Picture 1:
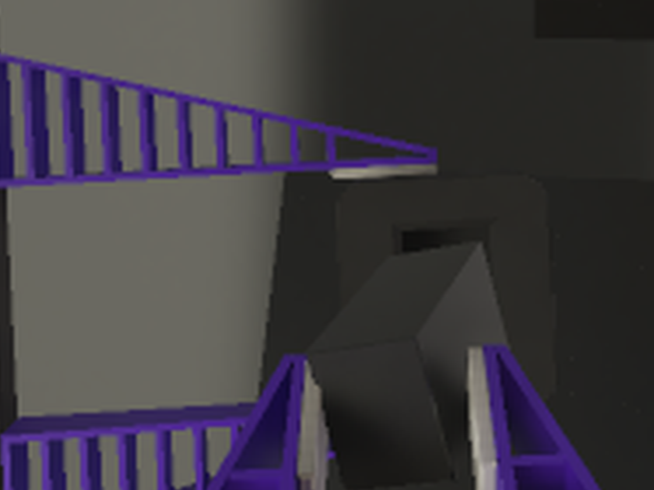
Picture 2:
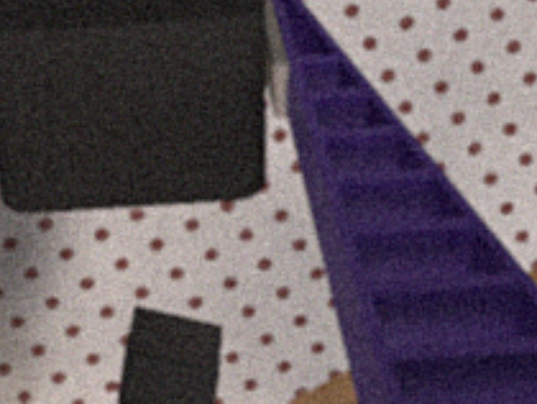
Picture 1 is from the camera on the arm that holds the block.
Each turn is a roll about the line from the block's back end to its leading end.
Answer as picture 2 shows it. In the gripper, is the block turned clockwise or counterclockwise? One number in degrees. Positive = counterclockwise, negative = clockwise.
-12.2
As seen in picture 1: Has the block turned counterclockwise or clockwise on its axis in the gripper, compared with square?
Counterclockwise
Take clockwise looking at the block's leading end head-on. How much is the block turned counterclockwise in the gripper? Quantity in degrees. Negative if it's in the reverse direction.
-12.2
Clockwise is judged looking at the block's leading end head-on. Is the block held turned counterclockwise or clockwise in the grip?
Clockwise
